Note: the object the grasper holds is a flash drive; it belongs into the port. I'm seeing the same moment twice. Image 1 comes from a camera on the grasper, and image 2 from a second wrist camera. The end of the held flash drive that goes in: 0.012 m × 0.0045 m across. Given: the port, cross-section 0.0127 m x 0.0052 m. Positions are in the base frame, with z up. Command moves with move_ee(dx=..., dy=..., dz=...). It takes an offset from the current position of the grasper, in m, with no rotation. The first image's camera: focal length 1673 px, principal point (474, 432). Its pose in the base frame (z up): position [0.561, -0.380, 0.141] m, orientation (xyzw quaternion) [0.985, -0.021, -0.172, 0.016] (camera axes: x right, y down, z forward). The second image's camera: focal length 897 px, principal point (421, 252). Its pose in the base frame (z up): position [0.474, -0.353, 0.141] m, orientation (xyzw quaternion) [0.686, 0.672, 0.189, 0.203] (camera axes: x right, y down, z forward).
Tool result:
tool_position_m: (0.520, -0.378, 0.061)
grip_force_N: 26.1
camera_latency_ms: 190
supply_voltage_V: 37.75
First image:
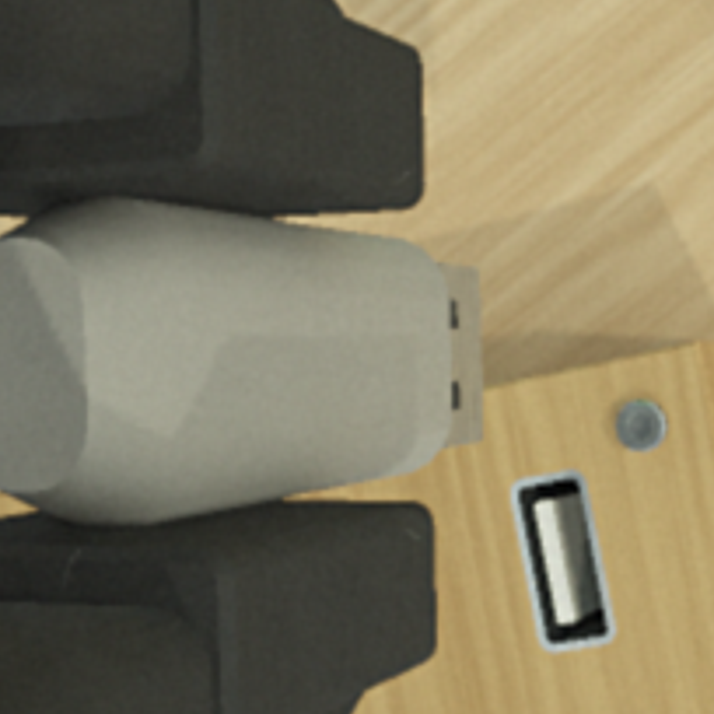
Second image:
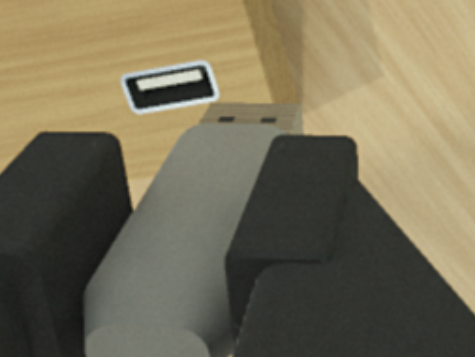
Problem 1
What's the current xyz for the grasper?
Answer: (0.520, -0.378, 0.061)

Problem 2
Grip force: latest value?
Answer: 26.1 N
